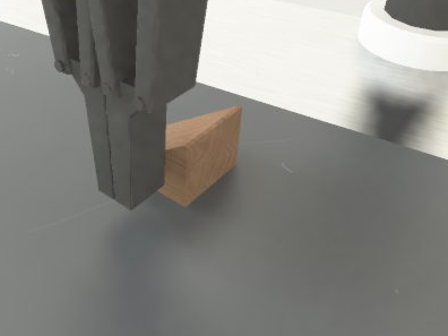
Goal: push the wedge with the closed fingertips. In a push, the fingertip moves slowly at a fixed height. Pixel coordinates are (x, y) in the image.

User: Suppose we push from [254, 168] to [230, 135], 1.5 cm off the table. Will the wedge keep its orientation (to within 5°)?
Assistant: No
